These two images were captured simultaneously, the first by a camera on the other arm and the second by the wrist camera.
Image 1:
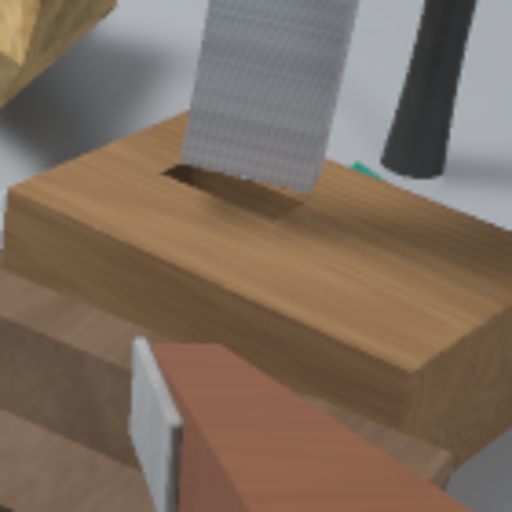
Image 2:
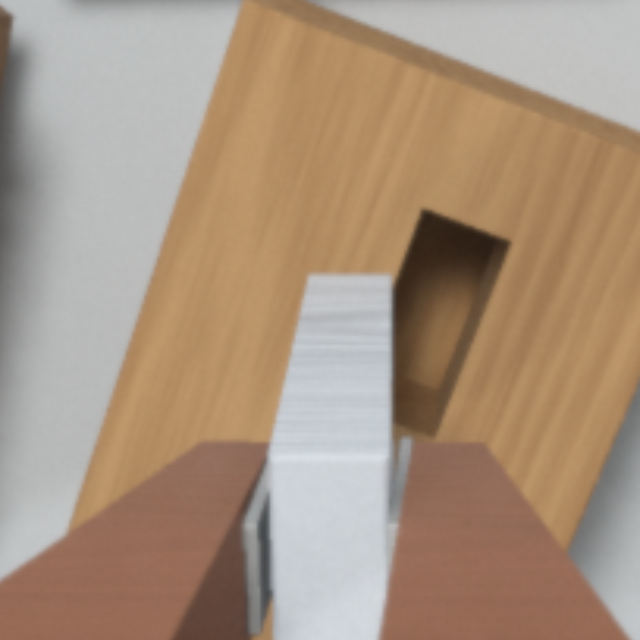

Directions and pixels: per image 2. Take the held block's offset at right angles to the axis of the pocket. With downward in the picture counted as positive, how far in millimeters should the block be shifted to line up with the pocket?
-4 mm

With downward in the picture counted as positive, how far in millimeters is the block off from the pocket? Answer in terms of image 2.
+4 mm

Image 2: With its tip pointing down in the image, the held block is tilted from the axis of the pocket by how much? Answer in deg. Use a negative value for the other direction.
-1

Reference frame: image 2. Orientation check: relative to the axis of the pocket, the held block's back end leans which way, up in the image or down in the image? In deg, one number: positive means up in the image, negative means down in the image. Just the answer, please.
-1

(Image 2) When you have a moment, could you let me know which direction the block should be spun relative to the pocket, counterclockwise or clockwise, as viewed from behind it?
Clockwise

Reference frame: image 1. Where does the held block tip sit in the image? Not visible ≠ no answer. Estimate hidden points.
(250, 170)

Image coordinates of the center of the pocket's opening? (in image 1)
(231, 188)

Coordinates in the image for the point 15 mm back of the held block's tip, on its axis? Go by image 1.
(266, 88)

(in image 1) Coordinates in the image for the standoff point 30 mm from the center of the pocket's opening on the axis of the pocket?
(260, 27)

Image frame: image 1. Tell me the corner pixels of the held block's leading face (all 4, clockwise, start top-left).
(193, 147), (320, 176), (309, 195), (179, 164)

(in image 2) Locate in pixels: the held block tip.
(351, 376)

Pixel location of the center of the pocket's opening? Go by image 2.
(428, 325)

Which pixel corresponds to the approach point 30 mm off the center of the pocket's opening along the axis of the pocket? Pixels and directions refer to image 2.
(421, 390)

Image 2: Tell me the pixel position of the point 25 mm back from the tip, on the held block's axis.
(346, 440)

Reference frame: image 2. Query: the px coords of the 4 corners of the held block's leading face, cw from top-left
(309, 274), (391, 274), (393, 474), (313, 474)

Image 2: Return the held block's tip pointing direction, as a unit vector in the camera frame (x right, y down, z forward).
[-0.04, -0.32, 0.95]

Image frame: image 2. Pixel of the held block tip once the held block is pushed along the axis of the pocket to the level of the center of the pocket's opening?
(356, 359)

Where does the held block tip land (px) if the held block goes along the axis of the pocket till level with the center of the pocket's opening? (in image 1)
(242, 211)

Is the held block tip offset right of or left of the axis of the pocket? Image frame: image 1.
right
